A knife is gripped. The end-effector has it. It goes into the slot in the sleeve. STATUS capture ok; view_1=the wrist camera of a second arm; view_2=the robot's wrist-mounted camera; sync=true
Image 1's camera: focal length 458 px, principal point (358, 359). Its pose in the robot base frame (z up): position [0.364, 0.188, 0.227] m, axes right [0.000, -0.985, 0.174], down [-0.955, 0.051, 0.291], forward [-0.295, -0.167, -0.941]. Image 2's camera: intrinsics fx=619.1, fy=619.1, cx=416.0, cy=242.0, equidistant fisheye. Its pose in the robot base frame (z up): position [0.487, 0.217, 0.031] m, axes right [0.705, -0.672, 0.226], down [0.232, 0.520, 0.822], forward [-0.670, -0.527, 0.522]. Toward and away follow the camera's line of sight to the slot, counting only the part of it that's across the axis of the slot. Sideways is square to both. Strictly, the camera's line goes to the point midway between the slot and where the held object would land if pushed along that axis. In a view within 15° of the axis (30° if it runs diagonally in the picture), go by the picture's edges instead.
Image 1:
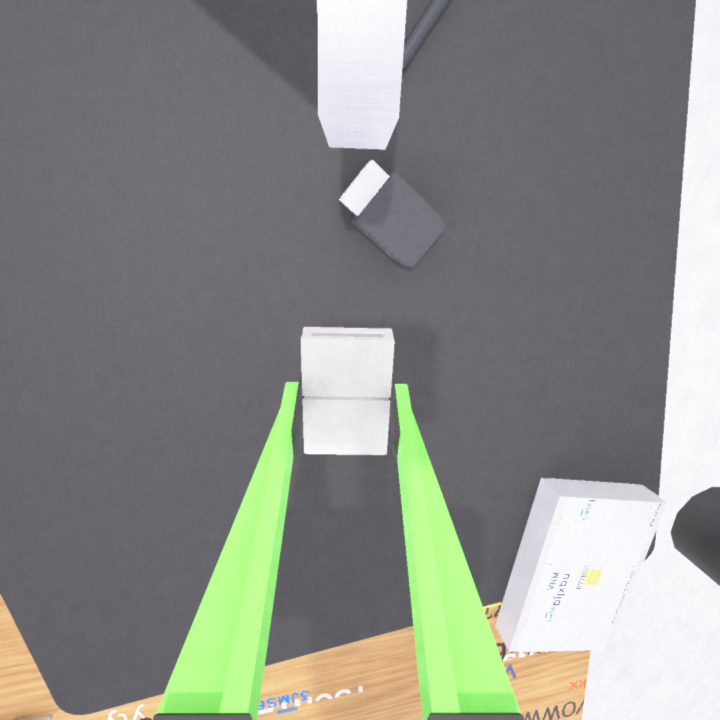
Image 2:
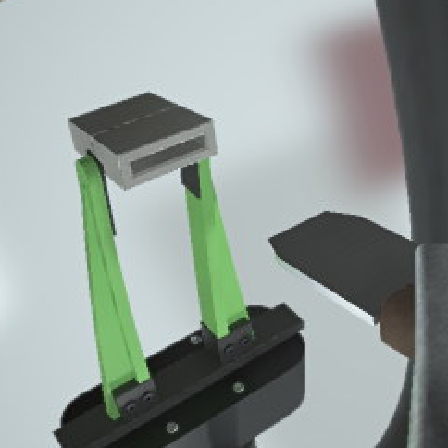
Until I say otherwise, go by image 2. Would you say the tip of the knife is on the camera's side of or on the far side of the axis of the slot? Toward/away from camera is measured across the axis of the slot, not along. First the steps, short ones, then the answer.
Image 2: tip at (297, 226), slot at (170, 154)
Image 1: tip at (357, 148), slot at (347, 333)
Let g be the gap along the axis, d the offset away from image 2's camera, and s the offset downward in image 2
s ≈ -0.5 mm
In image 2 it looks 30.6 mm out along the axis: 0.51 g + 0.86 d = 30.6
In image 1 it looks 51.6 mm out along the axis: 0.92 g - 0.28 d - 0.27 s = 51.6
Solving: g = 56.6 mm, d = 2.0 mm
Final answer: Far side
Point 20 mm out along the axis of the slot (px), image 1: (348, 275)
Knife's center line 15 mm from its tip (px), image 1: (359, 85)
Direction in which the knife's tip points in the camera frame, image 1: [-0.04, 0.90, 0.44]
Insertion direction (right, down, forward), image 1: [-0.03, 0.90, 0.44]
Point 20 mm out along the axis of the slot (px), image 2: (204, 175)
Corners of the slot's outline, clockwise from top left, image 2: (131, 162), (205, 135), (207, 147), (134, 175)
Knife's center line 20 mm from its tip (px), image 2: (362, 262)
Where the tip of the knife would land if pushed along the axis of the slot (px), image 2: (175, 156)
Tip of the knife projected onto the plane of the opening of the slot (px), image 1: (352, 334)
